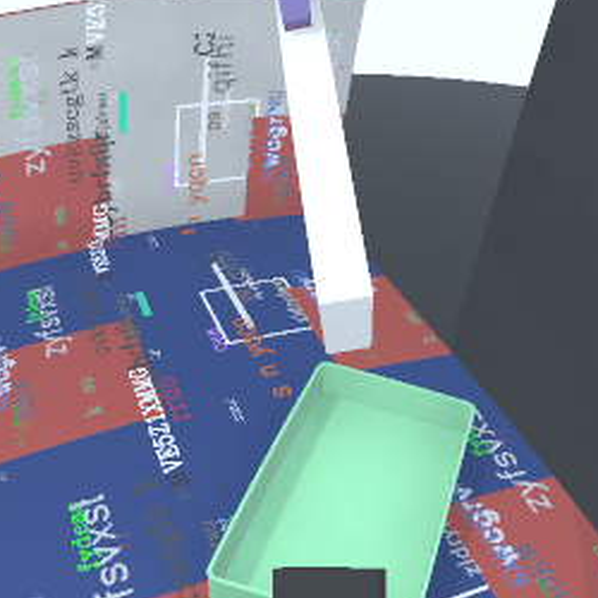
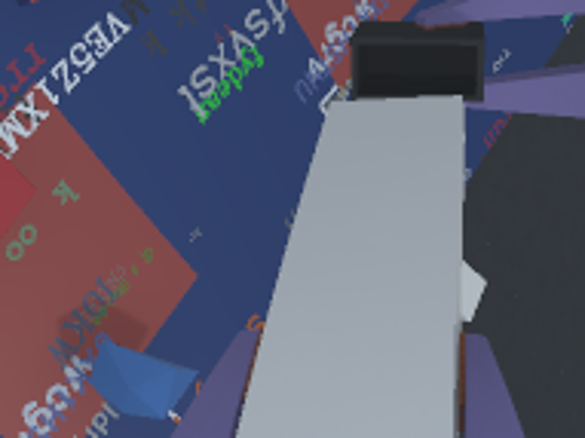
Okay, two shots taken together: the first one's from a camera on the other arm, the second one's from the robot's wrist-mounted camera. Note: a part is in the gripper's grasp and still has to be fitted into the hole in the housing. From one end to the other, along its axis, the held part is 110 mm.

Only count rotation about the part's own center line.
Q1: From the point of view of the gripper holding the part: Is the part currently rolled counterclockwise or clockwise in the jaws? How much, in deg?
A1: 4° counterclockwise
